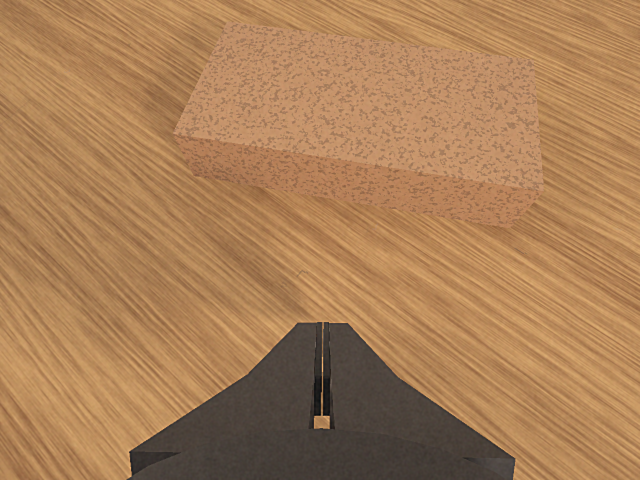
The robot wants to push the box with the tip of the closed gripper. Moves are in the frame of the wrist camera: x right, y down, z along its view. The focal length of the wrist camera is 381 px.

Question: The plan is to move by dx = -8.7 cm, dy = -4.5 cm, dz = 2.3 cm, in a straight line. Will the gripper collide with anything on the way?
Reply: No

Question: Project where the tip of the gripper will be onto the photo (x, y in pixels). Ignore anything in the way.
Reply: (86, 199)

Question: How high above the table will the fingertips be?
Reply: 1.4 cm
